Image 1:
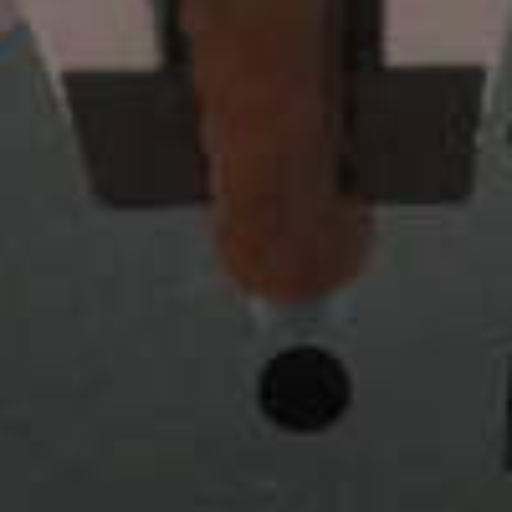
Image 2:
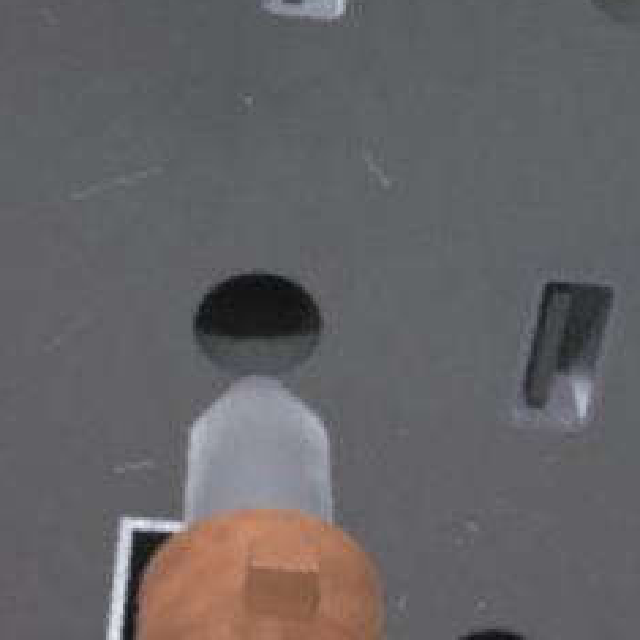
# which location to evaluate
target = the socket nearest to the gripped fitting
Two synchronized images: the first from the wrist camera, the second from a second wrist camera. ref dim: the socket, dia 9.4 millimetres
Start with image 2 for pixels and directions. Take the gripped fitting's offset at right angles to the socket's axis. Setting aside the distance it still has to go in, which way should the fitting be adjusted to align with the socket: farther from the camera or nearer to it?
Farther
